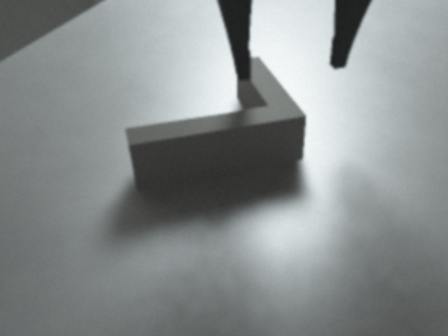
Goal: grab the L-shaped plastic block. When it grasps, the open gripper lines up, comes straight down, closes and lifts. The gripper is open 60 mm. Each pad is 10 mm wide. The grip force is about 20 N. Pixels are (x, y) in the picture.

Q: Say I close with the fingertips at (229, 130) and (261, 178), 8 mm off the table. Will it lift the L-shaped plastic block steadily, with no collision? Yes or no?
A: Yes
